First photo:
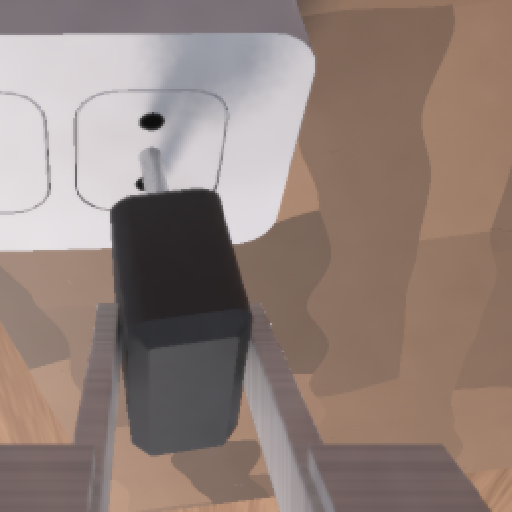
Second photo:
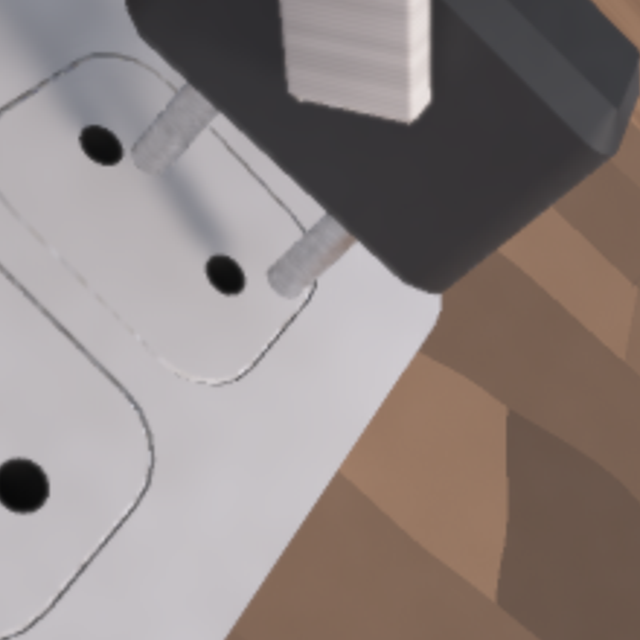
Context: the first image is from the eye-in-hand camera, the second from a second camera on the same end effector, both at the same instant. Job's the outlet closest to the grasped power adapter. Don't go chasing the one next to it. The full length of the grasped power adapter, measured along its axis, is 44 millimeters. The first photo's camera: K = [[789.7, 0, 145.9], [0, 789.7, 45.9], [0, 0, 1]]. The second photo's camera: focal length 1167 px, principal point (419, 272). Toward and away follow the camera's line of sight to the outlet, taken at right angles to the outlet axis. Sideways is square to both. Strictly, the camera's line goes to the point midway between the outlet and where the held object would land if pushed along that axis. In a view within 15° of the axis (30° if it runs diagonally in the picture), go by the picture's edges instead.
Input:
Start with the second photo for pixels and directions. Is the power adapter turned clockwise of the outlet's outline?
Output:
No.

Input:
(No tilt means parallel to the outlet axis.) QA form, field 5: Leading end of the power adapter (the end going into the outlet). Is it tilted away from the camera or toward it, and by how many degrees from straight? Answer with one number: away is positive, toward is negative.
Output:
-4.4°

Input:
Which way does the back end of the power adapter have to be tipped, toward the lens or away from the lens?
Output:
Toward the lens

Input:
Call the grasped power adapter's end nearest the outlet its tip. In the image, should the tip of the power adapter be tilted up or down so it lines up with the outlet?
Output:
up

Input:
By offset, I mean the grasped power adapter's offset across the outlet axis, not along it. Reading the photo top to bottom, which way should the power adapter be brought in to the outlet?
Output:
Toward the top
